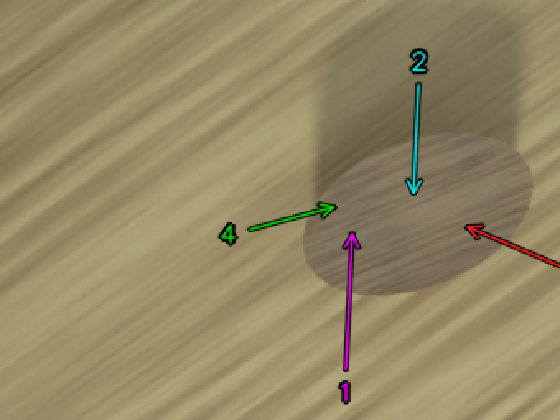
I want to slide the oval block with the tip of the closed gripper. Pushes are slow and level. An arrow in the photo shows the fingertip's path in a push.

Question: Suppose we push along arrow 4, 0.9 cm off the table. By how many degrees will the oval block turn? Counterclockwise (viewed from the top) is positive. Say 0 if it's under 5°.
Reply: 0
